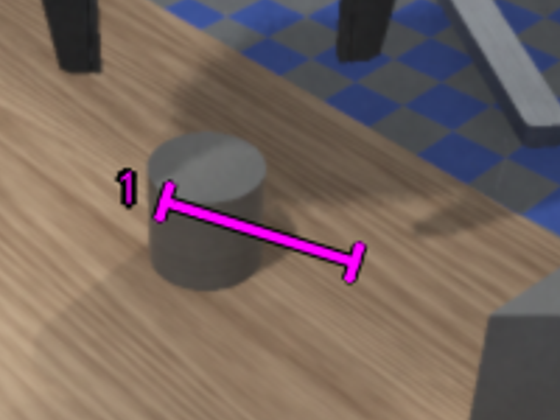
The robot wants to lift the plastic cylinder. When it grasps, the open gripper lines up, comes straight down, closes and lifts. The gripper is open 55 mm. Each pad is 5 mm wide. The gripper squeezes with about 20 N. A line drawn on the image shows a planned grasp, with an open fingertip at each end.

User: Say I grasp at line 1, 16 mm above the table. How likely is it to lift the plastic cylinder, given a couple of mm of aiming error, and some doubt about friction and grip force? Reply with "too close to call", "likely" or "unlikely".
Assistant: unlikely
